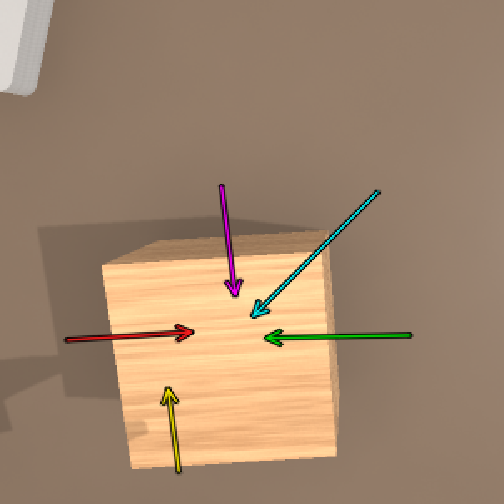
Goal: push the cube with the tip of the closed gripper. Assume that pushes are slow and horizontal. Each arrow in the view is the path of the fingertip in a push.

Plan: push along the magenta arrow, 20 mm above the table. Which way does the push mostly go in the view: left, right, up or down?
down

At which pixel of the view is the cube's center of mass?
(238, 338)

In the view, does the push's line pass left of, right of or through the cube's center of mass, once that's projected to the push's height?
Through it

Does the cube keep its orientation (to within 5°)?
Yes
